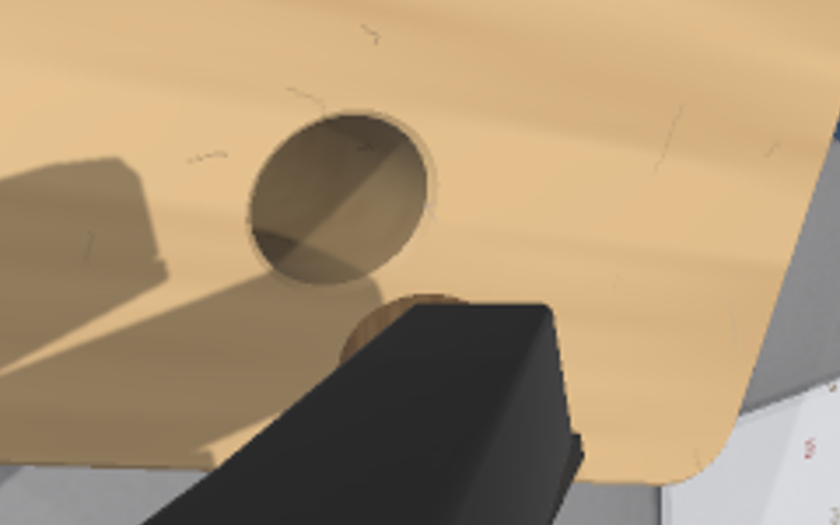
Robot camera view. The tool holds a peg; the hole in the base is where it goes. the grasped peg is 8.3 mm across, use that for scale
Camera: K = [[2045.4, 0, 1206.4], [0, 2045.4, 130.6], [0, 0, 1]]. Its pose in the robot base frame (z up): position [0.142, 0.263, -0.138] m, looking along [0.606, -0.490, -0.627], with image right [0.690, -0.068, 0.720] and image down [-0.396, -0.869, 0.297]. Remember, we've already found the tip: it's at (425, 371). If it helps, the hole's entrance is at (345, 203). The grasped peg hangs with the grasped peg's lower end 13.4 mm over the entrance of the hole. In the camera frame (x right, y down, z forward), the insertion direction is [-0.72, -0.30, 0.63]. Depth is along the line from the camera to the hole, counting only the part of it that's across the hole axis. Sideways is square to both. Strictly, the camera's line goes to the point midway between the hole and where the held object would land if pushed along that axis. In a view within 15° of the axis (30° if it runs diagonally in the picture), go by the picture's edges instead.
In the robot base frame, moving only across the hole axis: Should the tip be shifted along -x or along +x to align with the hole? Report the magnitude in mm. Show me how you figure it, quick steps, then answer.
Move toward the bottom of the picture ≈ -4.5 mm, along [-0.87, -0.49, 0.00]
Move to the far side ≈ -1.6 mm, along [0.49, -0.87, 0.00]
x: -4.5 × -0.87 + -1.6 × 0.49 = 3.1 mm
=> +x, 3.1 mm

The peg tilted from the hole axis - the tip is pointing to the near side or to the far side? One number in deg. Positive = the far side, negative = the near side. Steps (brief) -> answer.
Tip at (425, 371)
10 mm back along its center line: (433, 442)
If it were straight, that would be at (525, 447)
The difference has a component of 61.9 px to the near side
At about 16.73 px/mm, that's 61.9 / 16.73 = 3.7 mm
Its back end leans asin(3.7 / 10) = 22° that way, so its tip points to the far side
=> +22

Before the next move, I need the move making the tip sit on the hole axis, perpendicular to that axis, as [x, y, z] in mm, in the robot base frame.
[3.1, 3.6, 0.0]

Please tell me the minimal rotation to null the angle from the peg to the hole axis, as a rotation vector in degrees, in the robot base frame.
[13, 22, 0]

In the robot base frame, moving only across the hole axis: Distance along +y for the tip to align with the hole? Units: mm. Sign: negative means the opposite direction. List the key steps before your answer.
Move toward the bottom of the picture ≈ -4.5 mm, along [-0.87, -0.49, 0.00]
Move to the far side ≈ -1.6 mm, along [0.49, -0.87, 0.00]
y: -4.5 × -0.49 + -1.6 × -0.87 = 3.6 mm
=> +3.6
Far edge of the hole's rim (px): (406, 250)
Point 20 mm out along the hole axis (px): (530, 332)
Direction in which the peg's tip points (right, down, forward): [-0.38, -0.23, 0.90]
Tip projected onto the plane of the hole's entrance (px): (309, 281)
